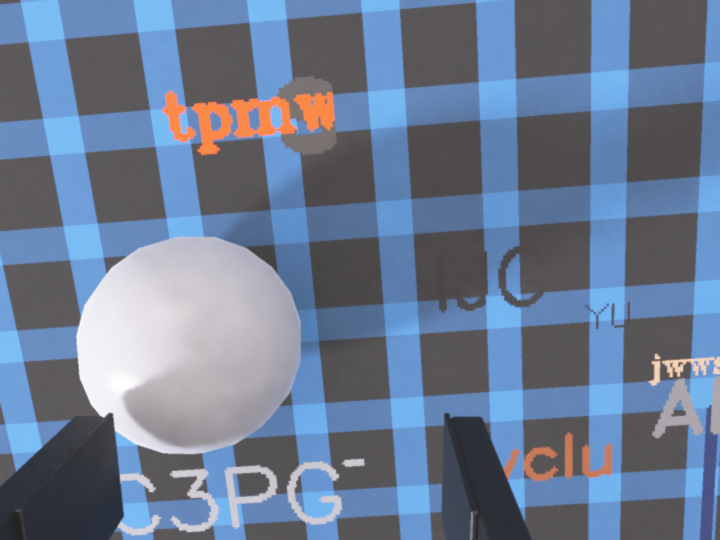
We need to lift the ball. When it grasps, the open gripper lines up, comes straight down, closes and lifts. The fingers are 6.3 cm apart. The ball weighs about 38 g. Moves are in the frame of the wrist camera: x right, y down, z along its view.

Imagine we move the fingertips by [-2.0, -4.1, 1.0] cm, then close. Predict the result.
It slips out of the fingers as they lift.

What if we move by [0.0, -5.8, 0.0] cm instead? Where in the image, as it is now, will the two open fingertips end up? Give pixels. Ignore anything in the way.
[121, 168] and [444, 167]

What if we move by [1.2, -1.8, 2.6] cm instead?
[212, 354] and [476, 354]

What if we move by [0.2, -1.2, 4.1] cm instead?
[190, 366] and [427, 366]
